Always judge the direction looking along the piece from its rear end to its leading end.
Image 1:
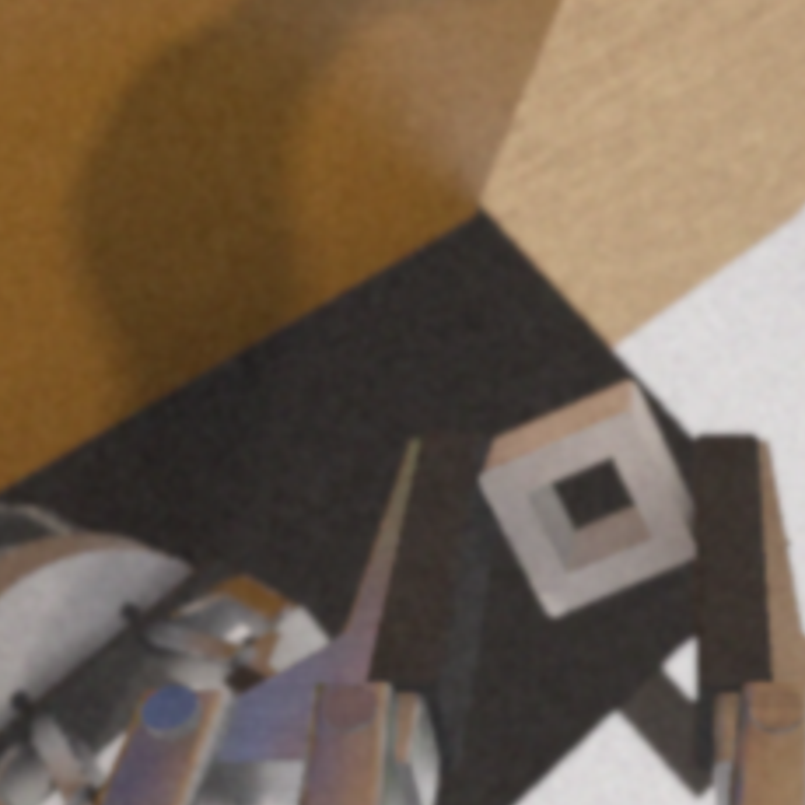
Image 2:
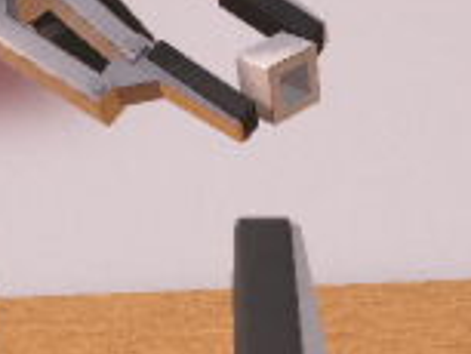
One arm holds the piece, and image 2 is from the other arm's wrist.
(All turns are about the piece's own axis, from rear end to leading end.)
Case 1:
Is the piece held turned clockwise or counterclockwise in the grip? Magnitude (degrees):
24° counterclockwise
